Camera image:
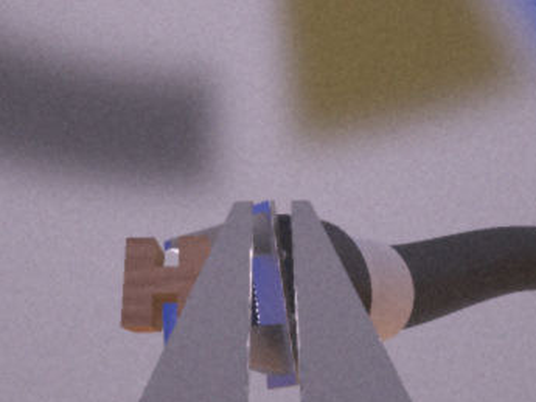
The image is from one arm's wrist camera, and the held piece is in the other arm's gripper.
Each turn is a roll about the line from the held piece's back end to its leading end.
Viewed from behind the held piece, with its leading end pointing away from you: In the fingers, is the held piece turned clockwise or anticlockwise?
anticlockwise
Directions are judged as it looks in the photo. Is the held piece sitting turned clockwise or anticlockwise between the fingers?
clockwise
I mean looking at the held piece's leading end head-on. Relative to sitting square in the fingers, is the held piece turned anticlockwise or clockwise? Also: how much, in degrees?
clockwise, 6°
